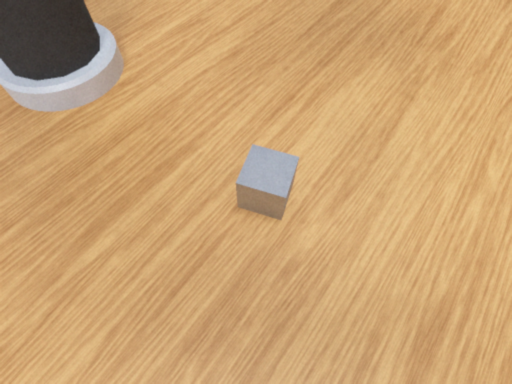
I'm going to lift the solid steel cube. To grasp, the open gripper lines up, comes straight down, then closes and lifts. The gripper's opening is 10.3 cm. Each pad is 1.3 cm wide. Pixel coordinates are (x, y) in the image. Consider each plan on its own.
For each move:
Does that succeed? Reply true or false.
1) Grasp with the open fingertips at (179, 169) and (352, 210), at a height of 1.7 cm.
true
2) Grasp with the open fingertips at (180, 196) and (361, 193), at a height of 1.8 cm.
true
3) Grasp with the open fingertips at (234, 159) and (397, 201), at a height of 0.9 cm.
false
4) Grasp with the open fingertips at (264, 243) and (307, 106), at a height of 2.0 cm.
true
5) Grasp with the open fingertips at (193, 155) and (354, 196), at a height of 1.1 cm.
true
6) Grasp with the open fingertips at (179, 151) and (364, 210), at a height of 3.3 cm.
false
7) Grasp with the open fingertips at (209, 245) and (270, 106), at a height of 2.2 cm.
true
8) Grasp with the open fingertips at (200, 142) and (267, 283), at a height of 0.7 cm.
false
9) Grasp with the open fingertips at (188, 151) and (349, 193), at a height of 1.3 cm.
true
